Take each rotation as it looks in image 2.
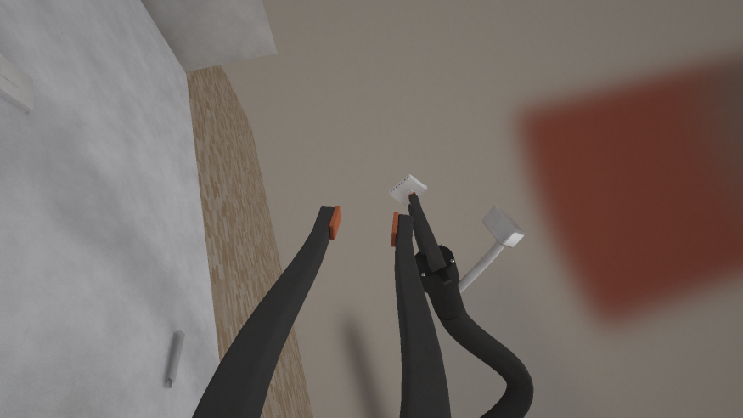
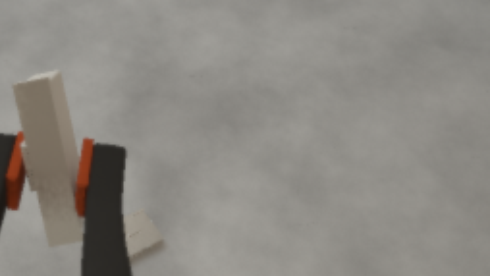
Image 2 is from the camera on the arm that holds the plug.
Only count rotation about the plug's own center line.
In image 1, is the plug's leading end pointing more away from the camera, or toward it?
Toward
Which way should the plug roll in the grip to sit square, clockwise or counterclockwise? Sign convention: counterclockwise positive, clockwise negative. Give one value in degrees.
-17
